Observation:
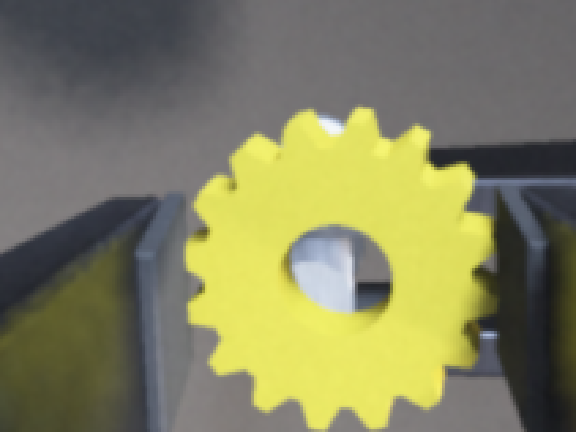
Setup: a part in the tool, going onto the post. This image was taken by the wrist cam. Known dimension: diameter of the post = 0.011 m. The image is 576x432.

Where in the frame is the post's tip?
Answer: (310, 304)
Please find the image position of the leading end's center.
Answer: (345, 259)
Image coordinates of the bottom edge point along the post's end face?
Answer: (310, 346)
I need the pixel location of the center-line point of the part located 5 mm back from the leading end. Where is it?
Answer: (339, 273)
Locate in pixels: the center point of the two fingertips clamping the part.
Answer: (341, 272)
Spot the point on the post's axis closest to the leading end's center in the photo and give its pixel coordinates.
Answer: (305, 385)
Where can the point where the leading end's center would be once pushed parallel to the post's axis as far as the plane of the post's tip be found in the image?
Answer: (343, 199)
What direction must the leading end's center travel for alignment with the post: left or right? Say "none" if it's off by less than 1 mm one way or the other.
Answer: Left
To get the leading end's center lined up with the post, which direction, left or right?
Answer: Left
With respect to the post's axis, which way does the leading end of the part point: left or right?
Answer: Right
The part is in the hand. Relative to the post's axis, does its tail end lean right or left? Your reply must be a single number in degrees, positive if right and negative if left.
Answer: -8
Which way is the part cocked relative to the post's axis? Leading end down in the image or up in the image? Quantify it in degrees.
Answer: Up, 2 degrees
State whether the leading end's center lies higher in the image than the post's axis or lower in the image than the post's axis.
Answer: Higher
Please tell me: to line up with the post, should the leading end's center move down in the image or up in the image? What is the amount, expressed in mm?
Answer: Down, 14 mm
